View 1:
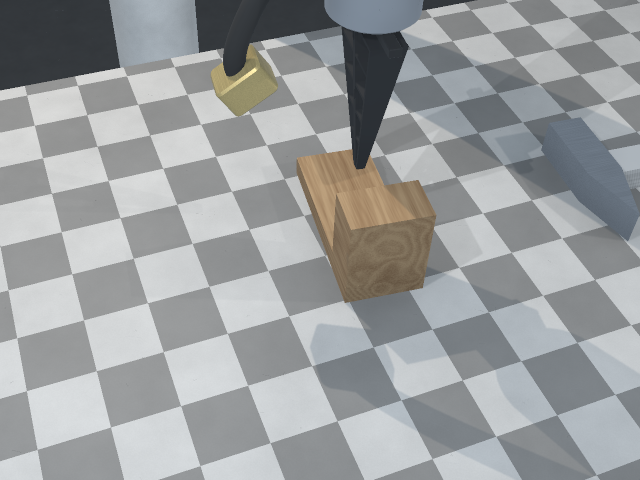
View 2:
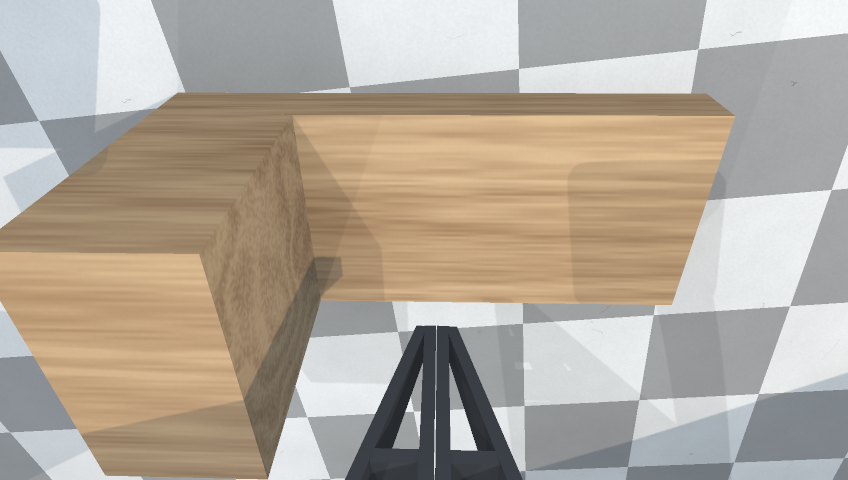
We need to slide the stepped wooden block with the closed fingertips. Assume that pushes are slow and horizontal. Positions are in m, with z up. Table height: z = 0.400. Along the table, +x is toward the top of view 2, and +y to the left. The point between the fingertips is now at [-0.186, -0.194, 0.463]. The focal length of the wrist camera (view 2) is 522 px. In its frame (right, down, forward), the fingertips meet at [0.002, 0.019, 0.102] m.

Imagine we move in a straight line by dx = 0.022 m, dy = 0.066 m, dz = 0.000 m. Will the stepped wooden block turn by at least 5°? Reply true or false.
true
